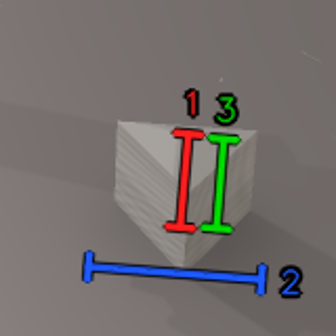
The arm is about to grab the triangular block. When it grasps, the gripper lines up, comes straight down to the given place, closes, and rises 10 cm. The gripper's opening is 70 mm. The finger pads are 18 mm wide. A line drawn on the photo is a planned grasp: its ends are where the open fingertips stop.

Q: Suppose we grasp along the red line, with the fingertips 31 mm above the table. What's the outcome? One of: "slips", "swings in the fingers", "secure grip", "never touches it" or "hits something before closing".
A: secure grip
